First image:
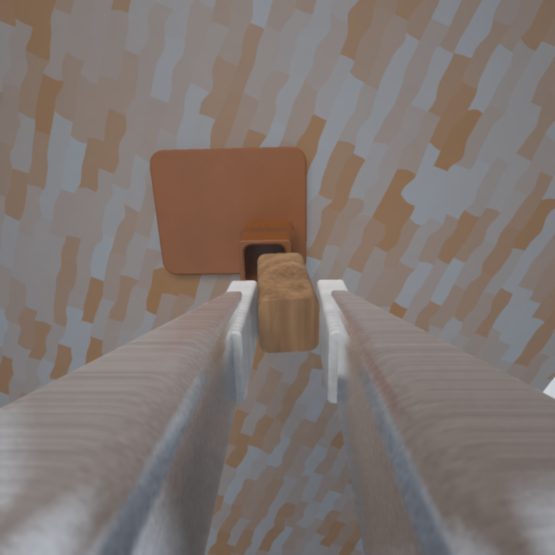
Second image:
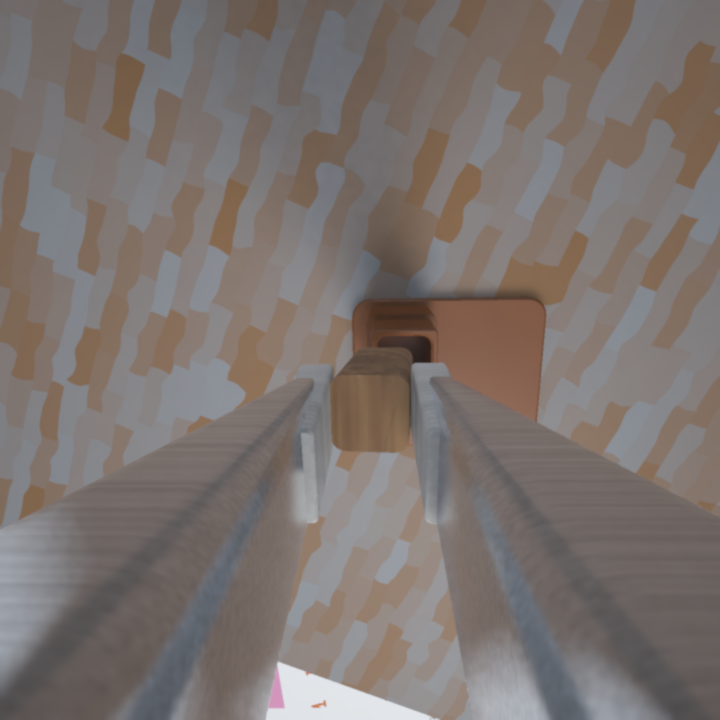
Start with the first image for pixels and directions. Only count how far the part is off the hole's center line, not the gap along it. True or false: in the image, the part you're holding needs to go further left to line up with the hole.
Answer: True
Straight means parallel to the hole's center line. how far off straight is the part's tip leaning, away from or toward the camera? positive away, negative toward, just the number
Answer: -4.0°
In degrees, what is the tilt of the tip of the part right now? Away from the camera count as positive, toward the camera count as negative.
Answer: -4.0°
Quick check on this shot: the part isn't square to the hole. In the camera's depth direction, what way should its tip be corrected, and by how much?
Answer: Away from the camera, 4.0°
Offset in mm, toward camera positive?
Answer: 1.5 mm
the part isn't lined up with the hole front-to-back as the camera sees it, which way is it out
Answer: forward, toward the camera
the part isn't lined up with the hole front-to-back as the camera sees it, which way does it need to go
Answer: back, away from the camera
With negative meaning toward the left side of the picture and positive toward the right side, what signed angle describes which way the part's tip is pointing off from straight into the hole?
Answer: -5.3°
